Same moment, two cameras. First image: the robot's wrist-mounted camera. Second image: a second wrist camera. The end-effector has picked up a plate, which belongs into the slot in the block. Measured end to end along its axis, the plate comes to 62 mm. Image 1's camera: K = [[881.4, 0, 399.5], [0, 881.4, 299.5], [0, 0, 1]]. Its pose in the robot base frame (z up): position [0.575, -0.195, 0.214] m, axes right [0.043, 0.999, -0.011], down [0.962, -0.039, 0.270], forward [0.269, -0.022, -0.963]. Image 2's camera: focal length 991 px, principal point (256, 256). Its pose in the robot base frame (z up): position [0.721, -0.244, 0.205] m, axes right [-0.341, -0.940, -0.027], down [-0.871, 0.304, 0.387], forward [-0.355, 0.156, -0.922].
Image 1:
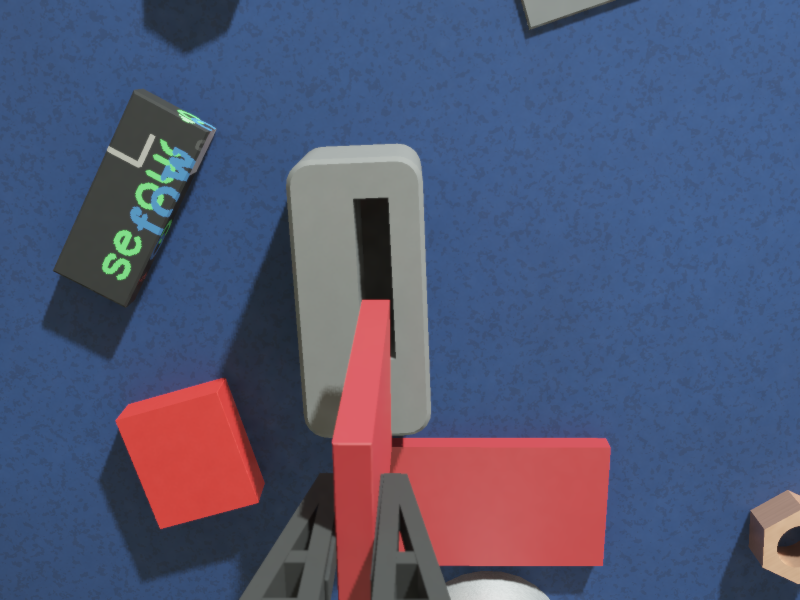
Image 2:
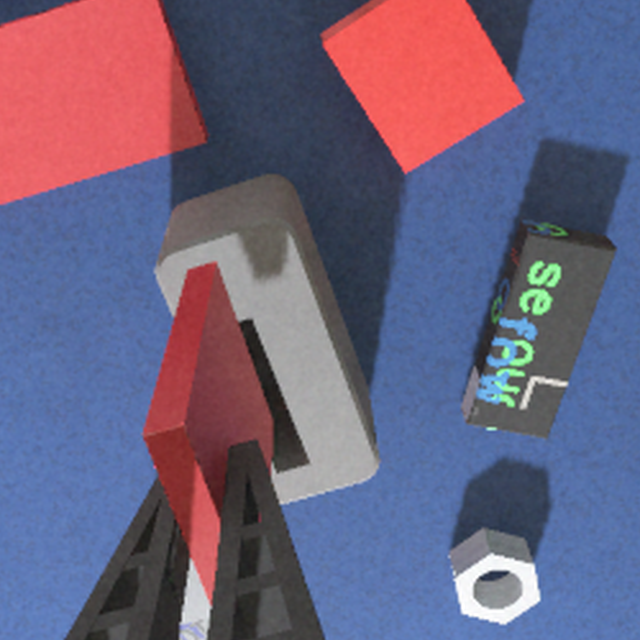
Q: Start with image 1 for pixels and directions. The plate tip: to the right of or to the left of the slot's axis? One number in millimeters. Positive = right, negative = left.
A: 3.0
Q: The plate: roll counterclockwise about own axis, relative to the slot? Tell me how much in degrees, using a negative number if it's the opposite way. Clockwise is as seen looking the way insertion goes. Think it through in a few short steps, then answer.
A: Across its tip, its midline runs from (364, 376) to (390, 376)
Matched to the slot, that would run from (364, 376) to (390, 375)
So it's rolled about 2° clockwise
Final answer: -2
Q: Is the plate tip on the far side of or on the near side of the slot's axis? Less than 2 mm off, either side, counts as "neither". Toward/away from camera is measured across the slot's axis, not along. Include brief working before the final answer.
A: Image 1: tip at (377, 376), slot at (375, 281)
Image 2: tip at (231, 346), slot at (264, 398)
Let g be the gap along the axis, d the offset away from image 1's camera, and s the offset to the right in image 1
s ≈ 3.0 mm
In image 1 it looks 20.0 mm out along the axis: 0.25 g + 0.97 d - 0.03 s = 20.0
In image 2 it looks -9.5 mm out along the axis: 0.51 g - 0.84 d + 0.18 s = -9.5
Solving: g = 10.1 mm, d = 18.1 mm
Final answer: Far side
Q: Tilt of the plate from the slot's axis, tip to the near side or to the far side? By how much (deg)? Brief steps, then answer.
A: Tip at (377, 376)
50 mm back along its center line: (360, 504)
If it were straight, that would be at (366, 487)
The difference has a component of 17.6 px to the far side
At about 5.66 px/mm, that's 17.6 / 5.66 = 3.1 mm
Its back end leans asin(3.1 / 50) = 4° that way, so its tip points to the near side
Final answer: 4° to the near side
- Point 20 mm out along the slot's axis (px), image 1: (371, 306)
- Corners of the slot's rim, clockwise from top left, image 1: (352, 198), (388, 197), (396, 359), (362, 360)
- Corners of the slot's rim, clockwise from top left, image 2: (216, 328), (251, 317), (310, 463), (276, 473)
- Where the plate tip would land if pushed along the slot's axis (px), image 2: (233, 322)
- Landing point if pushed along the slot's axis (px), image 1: (378, 360)
